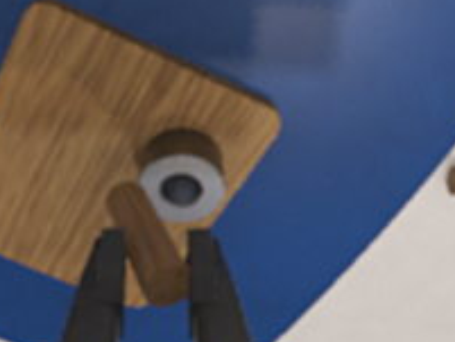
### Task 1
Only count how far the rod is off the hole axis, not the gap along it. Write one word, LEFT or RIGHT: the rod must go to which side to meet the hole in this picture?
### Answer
RIGHT
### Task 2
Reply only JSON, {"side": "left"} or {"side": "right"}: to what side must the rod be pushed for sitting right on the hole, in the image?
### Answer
{"side": "right"}
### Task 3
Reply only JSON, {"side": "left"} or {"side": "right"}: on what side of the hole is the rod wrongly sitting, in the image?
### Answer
{"side": "left"}
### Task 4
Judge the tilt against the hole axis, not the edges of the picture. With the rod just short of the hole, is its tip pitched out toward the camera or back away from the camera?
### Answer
Back away from the camera
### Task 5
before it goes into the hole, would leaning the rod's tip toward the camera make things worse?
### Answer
no
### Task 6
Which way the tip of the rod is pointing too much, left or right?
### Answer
It points too much to the left.
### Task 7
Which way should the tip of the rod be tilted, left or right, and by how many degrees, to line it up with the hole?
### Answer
Right, 18 degrees
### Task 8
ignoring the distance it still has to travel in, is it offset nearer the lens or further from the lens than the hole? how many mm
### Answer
nearer the lens, 9.2 mm
